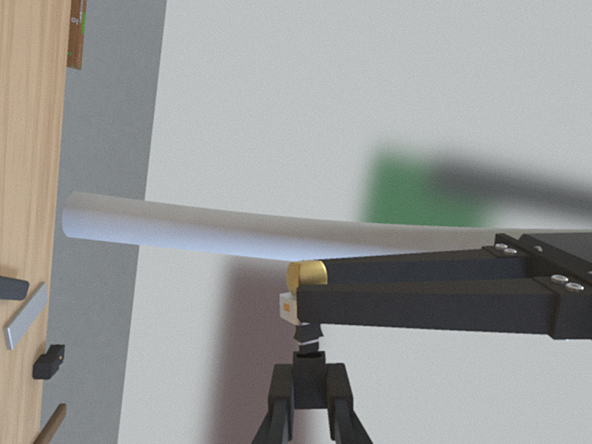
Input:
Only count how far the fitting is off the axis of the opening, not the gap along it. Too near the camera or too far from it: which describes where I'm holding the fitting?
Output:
Too far from it.
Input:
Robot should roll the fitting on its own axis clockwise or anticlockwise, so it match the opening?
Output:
clockwise
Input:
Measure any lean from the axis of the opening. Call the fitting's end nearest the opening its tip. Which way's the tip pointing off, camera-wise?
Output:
Toward the camera.
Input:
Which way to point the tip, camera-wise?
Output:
Away from the camera.
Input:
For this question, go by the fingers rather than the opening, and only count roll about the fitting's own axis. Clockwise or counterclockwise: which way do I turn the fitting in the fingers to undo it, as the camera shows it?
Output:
clockwise
